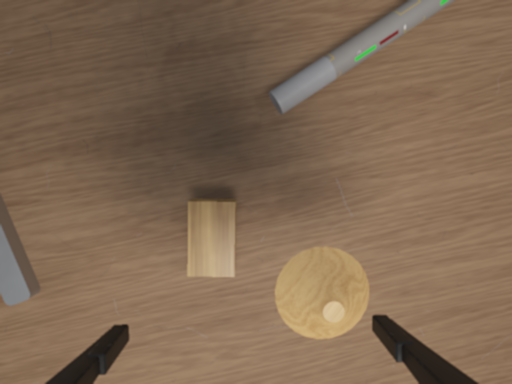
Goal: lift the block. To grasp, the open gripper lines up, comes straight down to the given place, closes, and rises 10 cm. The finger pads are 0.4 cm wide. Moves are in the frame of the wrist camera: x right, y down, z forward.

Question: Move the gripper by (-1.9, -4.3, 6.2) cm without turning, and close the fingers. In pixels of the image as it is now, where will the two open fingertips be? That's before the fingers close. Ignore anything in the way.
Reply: (139, 212) and (301, 207)

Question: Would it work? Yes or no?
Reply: No
